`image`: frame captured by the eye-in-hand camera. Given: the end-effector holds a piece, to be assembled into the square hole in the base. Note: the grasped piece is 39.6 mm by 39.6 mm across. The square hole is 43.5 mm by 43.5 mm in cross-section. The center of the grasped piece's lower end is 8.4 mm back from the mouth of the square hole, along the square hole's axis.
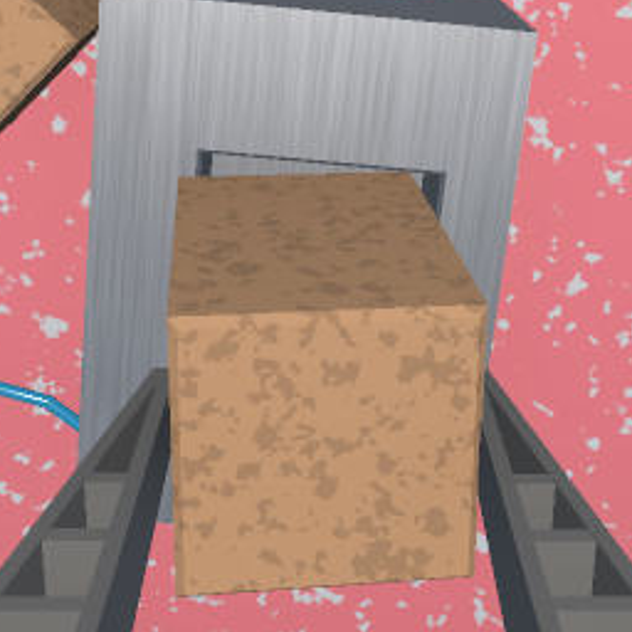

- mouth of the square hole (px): (310, 277)
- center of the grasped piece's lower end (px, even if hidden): (294, 278)
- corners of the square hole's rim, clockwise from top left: (201, 153), (441, 176), (413, 393), (185, 373)
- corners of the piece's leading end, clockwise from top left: (185, 181), (401, 175), (396, 369), (191, 379)
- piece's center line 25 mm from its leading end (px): (307, 343)
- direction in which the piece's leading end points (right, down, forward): [-0.12, -0.25, 0.96]
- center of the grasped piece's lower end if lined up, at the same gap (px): (310, 295)
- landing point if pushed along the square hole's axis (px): (295, 261)

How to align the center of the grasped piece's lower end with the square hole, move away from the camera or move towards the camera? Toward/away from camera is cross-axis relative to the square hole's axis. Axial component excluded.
away

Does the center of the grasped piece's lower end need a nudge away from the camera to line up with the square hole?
yes

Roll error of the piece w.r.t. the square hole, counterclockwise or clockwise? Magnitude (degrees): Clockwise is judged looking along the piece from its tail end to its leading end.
5° counterclockwise

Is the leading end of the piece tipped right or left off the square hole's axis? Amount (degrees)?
6° left

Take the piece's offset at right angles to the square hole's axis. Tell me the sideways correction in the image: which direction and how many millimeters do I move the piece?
Right, 3 mm

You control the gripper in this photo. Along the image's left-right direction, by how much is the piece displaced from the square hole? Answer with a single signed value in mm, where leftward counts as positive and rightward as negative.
+3 mm
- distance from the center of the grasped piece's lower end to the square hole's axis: 4 mm
